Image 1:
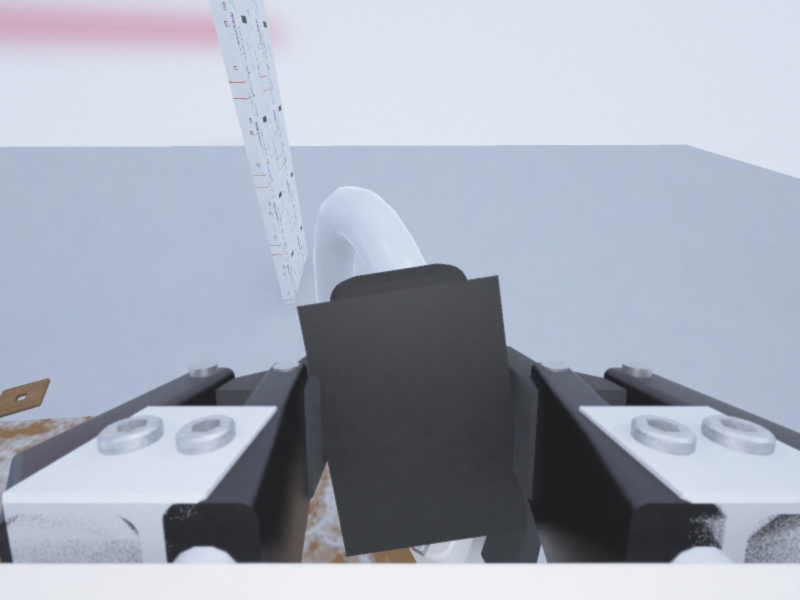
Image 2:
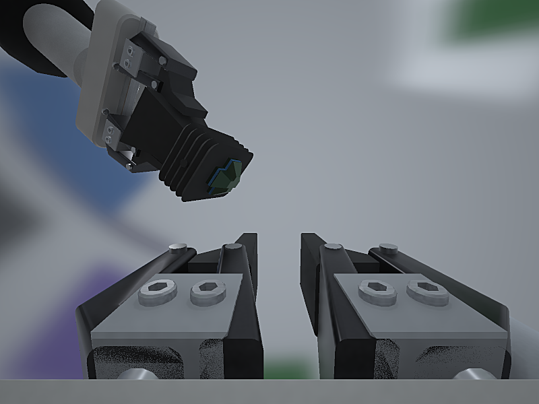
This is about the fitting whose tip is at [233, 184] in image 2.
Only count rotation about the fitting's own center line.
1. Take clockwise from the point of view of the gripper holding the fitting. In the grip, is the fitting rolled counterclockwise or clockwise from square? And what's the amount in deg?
Counterclockwise, 9 degrees
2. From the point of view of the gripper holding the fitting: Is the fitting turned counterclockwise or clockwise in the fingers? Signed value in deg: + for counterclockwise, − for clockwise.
9
